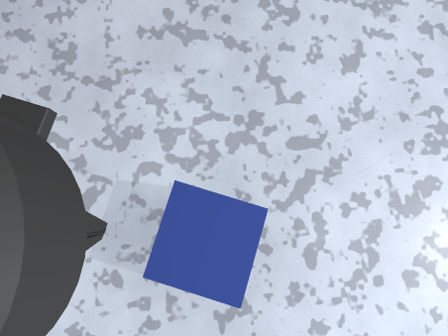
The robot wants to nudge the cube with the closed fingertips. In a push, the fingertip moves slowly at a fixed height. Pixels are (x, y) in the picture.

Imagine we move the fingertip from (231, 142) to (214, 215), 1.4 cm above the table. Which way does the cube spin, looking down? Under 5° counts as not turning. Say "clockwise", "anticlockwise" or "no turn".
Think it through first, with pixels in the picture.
In the picture, it goes mostly down.
The center of mass is at (208, 239).
The push's line passes through the center of mass.
Pushing down, through the center of mass, slides it with almost no turn.
Answer: no turn
